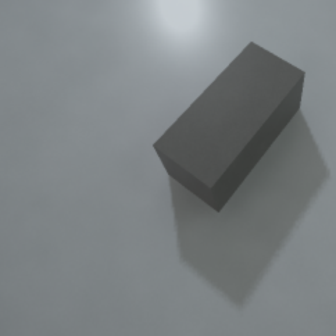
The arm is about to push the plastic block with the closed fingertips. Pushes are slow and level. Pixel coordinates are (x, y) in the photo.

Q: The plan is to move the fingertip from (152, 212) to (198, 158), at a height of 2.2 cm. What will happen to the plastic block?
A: It slides along with almost no turn.
